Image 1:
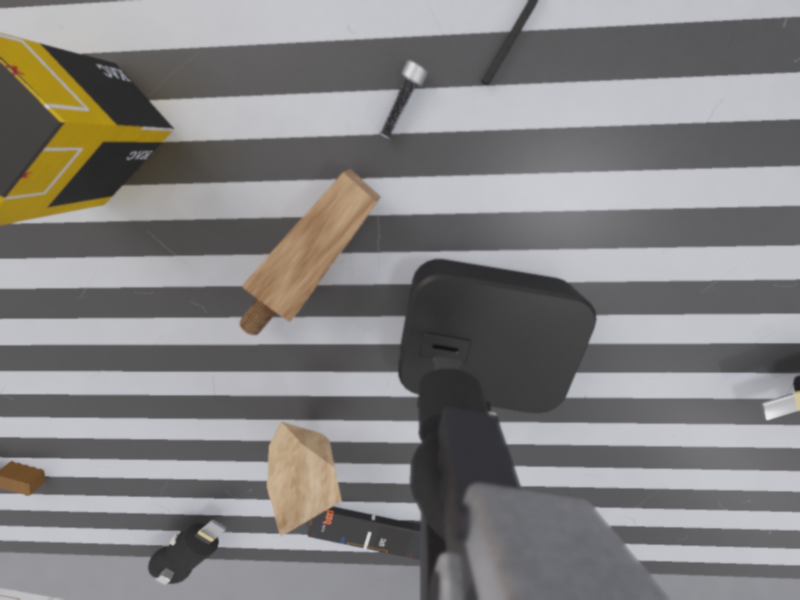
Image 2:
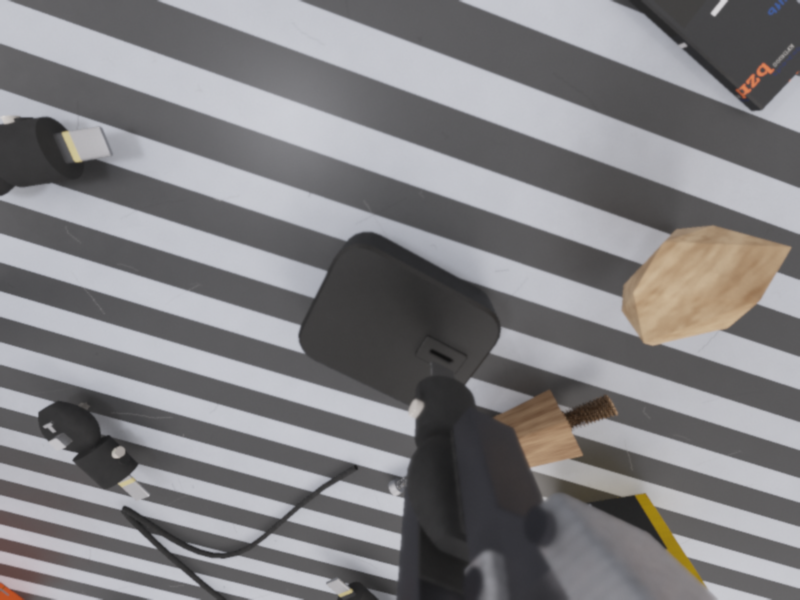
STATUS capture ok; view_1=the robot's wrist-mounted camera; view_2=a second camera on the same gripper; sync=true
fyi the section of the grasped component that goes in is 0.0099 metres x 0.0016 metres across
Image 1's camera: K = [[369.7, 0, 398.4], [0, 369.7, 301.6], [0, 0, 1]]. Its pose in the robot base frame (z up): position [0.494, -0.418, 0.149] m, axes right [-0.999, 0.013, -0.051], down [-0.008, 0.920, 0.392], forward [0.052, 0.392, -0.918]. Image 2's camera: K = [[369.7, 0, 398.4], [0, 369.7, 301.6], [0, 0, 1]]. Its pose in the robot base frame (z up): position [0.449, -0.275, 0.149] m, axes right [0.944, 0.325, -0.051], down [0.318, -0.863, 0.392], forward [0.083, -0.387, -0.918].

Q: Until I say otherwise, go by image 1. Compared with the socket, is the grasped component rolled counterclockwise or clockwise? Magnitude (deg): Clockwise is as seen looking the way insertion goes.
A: 0°
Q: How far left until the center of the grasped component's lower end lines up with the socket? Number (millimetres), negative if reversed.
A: 0.0
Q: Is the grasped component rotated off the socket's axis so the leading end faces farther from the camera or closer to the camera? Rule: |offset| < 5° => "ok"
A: ok
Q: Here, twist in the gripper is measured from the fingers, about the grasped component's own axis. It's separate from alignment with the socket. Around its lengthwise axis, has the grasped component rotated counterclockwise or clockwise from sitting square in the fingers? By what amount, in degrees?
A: 0°
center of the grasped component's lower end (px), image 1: (446, 359)
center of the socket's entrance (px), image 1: (445, 349)
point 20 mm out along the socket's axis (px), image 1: (449, 379)
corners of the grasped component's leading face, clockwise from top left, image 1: (434, 356), (459, 359), (458, 363), (434, 359)
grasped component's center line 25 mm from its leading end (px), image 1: (452, 403)
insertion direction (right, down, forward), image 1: [0.05, -0.39, 0.92]
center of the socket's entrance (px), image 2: (441, 356)
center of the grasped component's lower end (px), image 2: (442, 367)
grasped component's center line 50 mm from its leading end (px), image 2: (453, 478)
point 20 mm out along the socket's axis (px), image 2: (444, 387)
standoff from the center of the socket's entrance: 7.7 mm
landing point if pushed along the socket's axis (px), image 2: (441, 356)
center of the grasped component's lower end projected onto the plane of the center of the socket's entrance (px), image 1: (445, 349)
